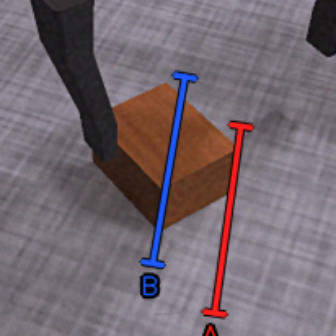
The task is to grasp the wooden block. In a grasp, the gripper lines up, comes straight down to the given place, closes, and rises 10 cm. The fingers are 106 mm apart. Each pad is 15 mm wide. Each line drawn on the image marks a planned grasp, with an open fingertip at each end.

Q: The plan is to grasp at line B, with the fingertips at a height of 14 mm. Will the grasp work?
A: Yes
